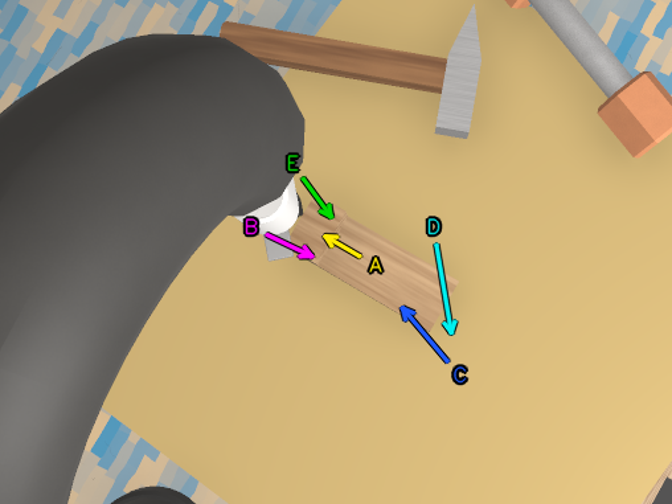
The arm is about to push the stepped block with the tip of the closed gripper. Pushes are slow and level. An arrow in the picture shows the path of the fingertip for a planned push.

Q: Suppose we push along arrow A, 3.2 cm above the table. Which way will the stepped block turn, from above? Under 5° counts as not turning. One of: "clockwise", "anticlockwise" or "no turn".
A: no turn
